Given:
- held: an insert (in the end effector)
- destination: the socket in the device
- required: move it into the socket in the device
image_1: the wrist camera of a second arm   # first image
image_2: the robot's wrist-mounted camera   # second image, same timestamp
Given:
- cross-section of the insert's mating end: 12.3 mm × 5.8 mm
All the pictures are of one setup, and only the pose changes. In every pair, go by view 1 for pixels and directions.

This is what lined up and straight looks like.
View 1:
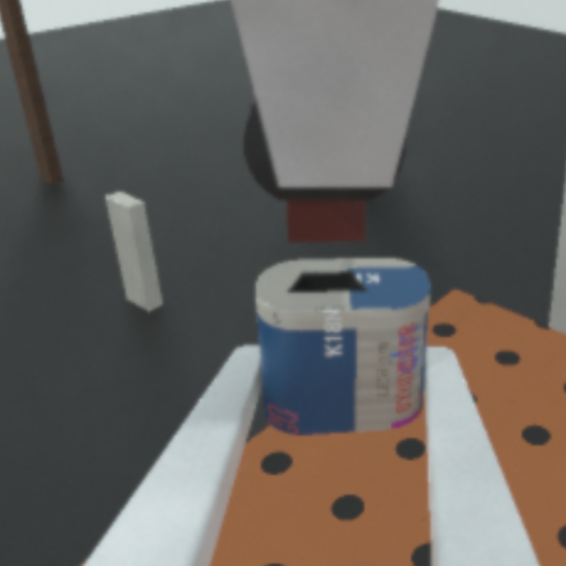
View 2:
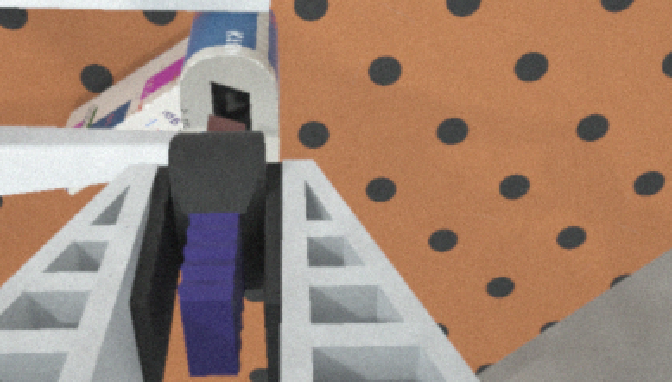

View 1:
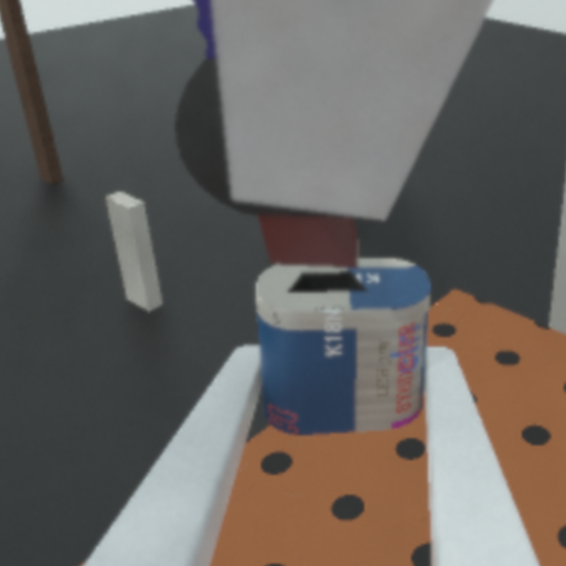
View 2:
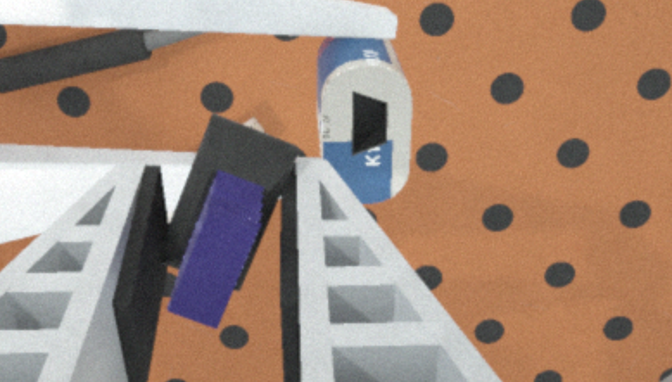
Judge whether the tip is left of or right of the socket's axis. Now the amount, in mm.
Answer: Left, 1 mm
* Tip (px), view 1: (323,255)
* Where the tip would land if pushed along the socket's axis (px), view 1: (324,372)
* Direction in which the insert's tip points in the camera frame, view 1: [0.08, 0.86, 0.50]

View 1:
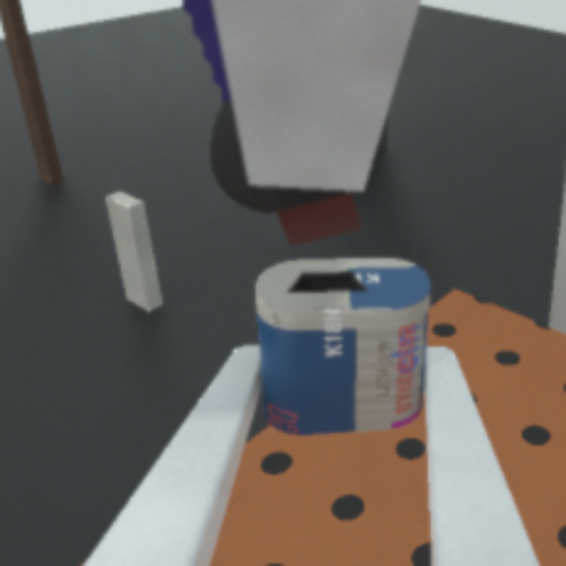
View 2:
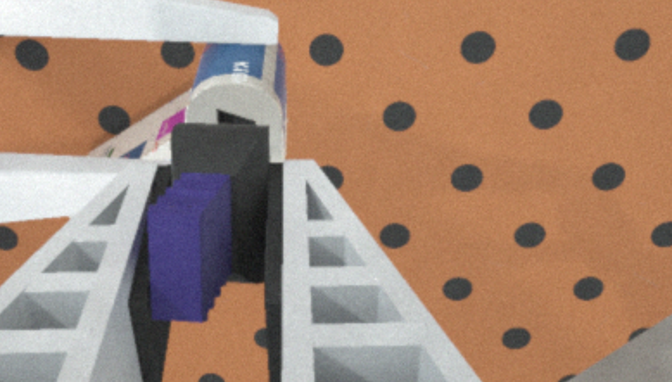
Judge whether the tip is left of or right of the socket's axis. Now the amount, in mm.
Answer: 0 mm
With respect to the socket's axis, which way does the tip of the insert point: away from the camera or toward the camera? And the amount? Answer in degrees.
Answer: Away, 7 deg
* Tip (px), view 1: (326,228)
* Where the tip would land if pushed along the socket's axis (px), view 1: (327,275)
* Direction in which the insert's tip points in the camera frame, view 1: [0.17, 0.78, 0.61]

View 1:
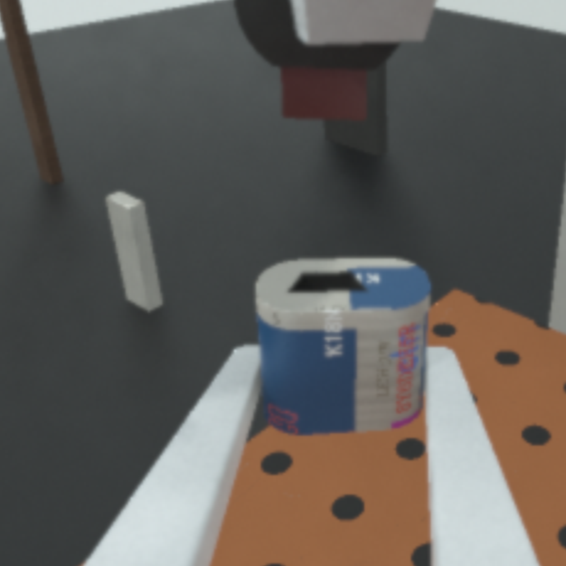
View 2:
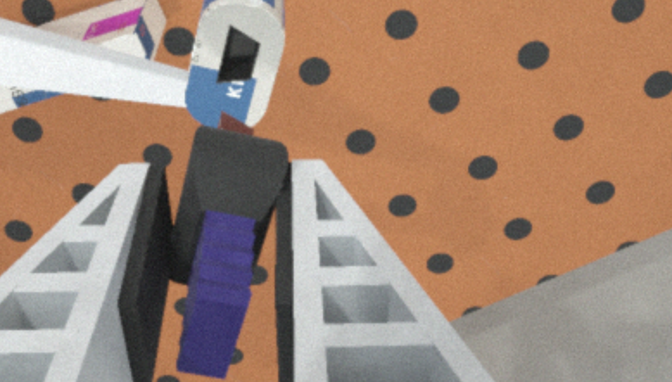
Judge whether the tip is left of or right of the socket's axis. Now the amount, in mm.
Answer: 0 mm
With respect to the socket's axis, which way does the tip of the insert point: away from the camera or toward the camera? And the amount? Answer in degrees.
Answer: 0 deg
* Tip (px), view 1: (324,113)
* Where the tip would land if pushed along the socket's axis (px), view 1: (326,281)
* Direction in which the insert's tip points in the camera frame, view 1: [-0.09, 0.88, 0.47]

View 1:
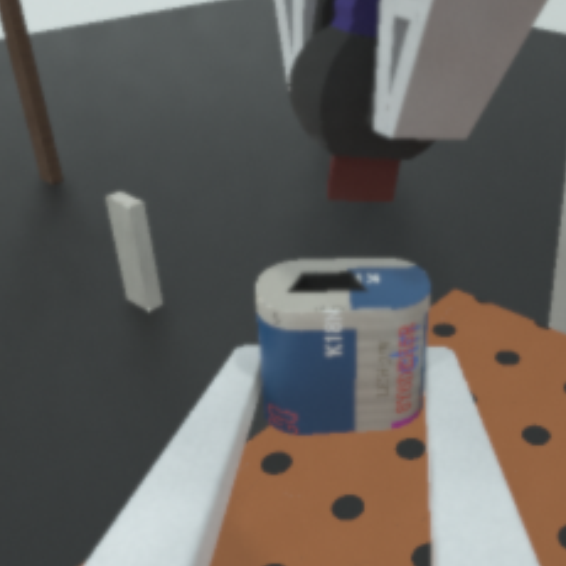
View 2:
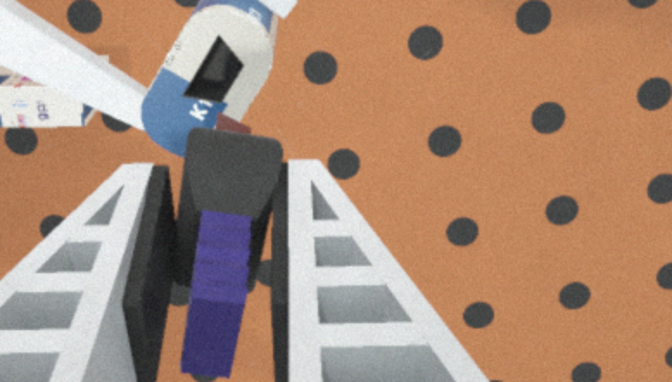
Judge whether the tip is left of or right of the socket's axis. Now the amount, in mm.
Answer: Right, 5 mm
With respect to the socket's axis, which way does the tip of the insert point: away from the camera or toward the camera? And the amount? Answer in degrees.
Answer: Toward, 8 deg
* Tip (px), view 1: (354,196)
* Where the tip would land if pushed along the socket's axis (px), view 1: (353,260)
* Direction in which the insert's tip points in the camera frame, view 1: [-0.21, 0.92, 0.32]
